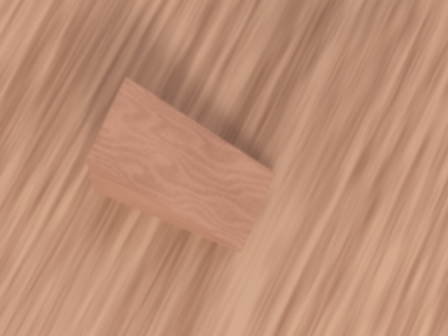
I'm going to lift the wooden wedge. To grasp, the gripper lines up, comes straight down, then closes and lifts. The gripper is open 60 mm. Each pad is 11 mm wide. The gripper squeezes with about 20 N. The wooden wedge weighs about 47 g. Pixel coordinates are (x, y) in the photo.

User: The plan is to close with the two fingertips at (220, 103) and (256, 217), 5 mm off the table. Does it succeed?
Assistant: No.
